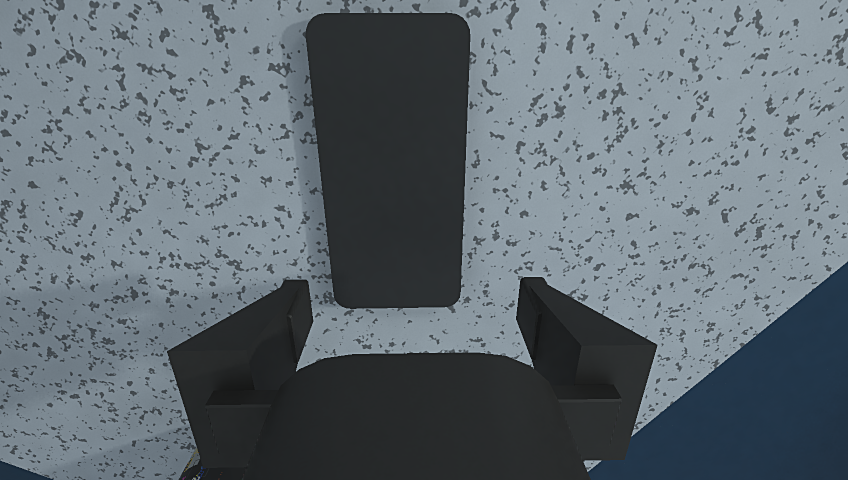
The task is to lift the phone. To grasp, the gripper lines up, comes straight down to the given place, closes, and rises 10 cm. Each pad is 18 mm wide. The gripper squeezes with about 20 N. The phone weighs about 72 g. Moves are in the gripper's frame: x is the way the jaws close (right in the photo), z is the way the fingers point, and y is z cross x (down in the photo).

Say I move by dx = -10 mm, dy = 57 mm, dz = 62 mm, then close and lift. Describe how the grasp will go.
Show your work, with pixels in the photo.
Open fingertips: [328, 326] and [468, 324]
Their height above the table: 5 mm
Way in: clear.
Between the pads: nothing. They close 6 mm to the side of it.
Answer: The fingers miss it, and close on air.

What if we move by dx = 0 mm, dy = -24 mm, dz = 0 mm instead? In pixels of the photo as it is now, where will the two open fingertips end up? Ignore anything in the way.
[304, 245] and [523, 244]

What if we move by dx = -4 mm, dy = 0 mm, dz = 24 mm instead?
[313, 271] and [495, 270]
